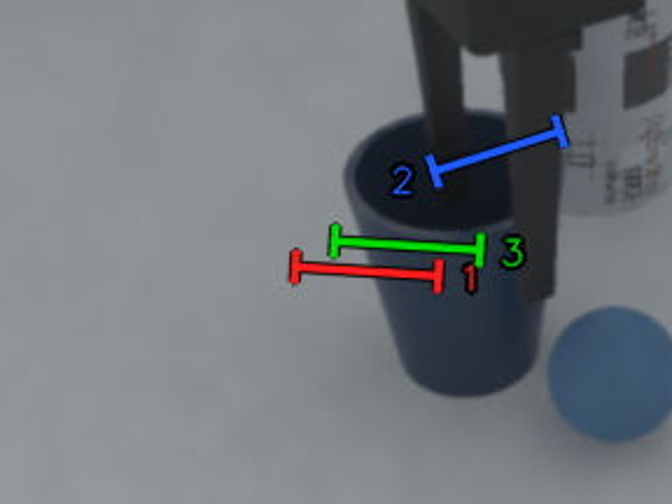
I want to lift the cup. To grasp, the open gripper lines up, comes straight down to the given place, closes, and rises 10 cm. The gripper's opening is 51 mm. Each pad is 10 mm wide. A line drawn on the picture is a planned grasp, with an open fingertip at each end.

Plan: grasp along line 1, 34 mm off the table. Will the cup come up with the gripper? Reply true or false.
true
